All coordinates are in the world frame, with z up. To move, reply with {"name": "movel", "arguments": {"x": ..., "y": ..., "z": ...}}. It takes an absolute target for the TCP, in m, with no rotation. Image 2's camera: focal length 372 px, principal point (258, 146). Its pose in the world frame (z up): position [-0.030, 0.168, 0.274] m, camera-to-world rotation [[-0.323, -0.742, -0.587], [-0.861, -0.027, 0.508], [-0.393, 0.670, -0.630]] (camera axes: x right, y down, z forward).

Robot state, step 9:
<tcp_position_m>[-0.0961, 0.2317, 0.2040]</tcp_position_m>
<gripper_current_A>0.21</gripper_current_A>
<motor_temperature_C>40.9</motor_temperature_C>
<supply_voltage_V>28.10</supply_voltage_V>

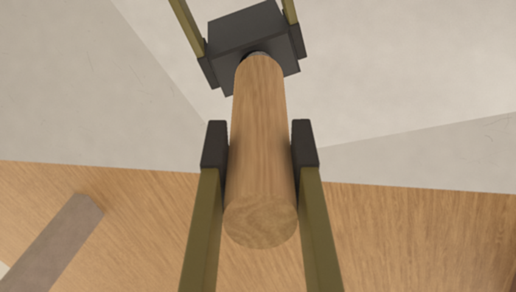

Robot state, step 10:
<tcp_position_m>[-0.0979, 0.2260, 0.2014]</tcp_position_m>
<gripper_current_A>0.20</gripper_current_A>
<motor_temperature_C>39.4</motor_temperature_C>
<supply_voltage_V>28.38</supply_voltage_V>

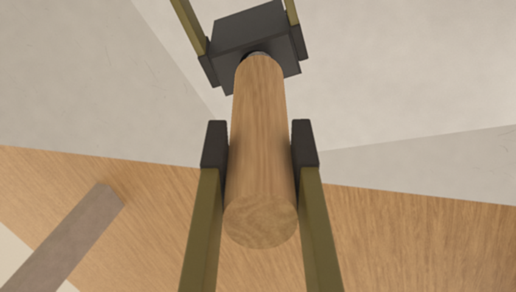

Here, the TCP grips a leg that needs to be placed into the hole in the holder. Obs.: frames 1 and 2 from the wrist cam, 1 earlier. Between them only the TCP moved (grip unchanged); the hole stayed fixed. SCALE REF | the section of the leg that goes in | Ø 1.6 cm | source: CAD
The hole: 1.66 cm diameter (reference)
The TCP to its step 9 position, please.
{"name": "movel", "arguments": {"x": -0.0961, "y": 0.2317, "z": 0.2040}}
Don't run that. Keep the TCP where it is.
{"name": "movel", "arguments": {"x": -0.0979, "y": 0.2260, "z": 0.2014}}
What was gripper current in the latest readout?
0.20 A
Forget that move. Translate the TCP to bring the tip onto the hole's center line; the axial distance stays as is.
{"name": "movel", "arguments": {"x": -0.0975, "y": 0.2276, "z": 0.2022}}
